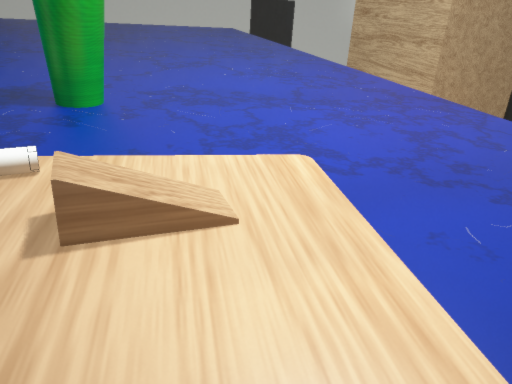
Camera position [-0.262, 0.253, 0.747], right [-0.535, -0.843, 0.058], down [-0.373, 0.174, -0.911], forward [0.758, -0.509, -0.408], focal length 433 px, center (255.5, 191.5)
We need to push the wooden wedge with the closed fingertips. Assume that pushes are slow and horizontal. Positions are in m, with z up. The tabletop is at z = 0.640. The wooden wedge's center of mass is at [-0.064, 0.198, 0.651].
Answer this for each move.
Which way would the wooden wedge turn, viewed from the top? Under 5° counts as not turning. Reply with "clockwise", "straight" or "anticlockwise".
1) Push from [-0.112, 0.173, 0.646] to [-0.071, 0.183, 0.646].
anticlockwise
